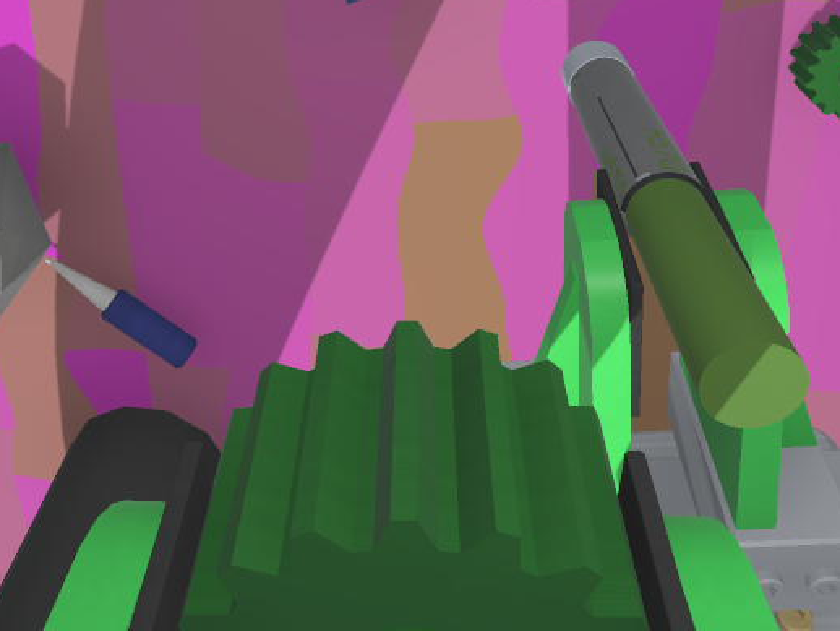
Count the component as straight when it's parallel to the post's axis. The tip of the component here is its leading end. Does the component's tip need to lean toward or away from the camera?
It needs to lean away from the camera.
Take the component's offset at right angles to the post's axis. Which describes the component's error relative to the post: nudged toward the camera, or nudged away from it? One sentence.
It's nudged toward the camera.
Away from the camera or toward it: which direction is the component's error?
Toward the camera.
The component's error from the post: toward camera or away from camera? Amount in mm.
Toward camera, 10.4 mm.
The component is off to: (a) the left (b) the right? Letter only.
a
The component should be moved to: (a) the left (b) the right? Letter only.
b
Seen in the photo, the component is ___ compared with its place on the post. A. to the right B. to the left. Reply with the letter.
B
